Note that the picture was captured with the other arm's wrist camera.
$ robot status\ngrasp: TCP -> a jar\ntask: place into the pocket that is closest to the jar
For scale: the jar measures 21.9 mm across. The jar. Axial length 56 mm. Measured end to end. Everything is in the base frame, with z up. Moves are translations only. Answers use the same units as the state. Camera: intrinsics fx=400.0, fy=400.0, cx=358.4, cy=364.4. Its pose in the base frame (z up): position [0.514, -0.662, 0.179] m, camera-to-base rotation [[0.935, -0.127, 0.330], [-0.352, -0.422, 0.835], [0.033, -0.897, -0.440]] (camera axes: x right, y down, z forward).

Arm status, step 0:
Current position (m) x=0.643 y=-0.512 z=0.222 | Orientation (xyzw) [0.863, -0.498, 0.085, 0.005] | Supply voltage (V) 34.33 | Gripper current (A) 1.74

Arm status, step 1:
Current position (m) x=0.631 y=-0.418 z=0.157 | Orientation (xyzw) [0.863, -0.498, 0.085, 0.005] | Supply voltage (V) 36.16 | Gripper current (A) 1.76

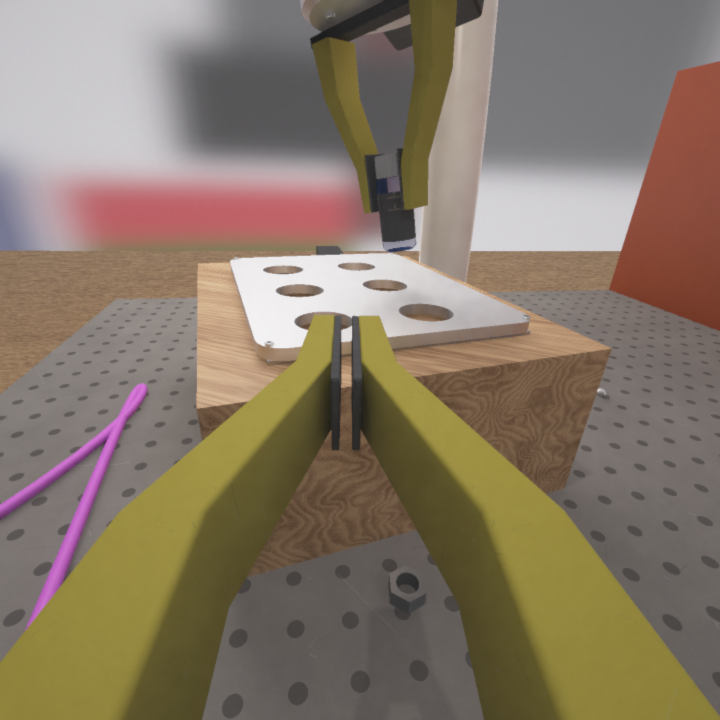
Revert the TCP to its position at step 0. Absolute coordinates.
x=0.643 y=-0.512 z=0.222
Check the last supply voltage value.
36.16 V
